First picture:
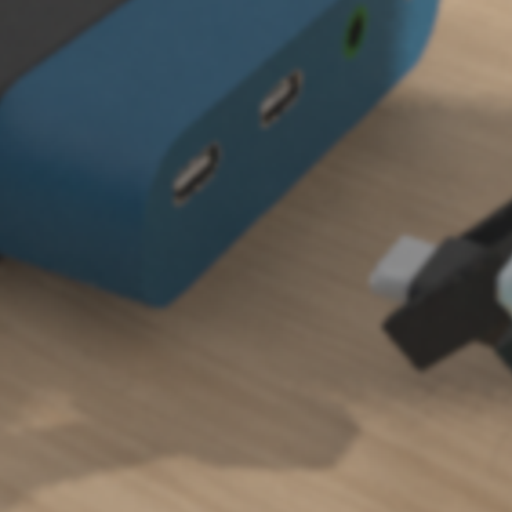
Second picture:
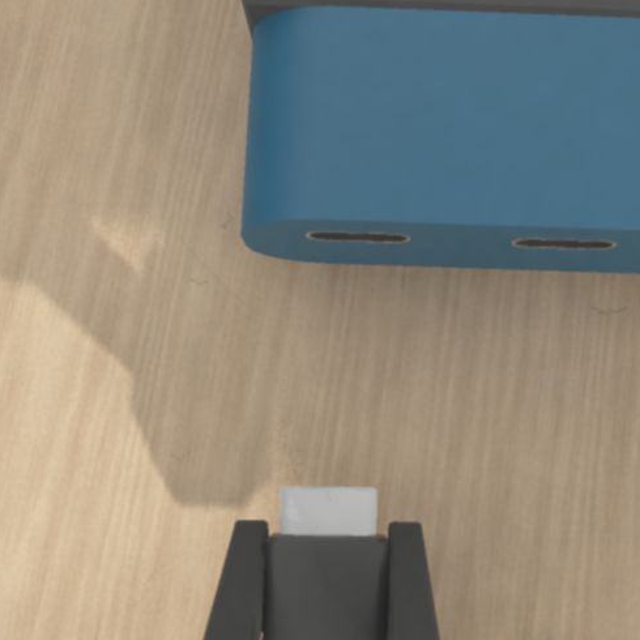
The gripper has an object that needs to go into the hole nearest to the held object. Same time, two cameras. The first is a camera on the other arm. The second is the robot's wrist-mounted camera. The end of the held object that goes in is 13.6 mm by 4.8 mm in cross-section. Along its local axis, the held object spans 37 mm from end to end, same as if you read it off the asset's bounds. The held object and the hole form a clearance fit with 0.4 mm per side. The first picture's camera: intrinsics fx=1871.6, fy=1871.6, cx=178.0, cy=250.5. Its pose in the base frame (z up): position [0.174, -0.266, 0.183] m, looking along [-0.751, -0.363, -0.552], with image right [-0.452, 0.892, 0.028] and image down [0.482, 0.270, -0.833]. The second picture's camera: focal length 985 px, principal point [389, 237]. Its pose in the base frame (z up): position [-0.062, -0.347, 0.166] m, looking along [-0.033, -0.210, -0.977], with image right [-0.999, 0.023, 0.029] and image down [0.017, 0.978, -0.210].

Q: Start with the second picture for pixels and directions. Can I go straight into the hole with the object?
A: Not yet. Move the object 2.8 mm right and 3.4 mm to the near side. Then push it straight in.
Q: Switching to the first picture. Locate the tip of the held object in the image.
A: [387, 264]
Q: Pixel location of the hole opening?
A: [196, 173]
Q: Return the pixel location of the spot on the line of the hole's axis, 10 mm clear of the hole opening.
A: [250, 190]
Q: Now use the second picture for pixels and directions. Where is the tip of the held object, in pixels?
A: [328, 487]
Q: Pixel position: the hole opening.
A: [358, 236]
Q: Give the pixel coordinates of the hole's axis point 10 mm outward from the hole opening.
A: [355, 304]
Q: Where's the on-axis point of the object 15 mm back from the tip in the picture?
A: [326, 598]
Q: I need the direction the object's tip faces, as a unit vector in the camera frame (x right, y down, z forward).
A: [0.01, -0.98, 0.21]
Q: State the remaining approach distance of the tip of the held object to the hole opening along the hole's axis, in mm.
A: 35.7 mm
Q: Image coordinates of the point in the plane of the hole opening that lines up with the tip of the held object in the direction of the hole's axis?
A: [338, 240]
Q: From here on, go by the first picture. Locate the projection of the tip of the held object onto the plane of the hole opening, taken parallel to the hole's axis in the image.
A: [187, 198]
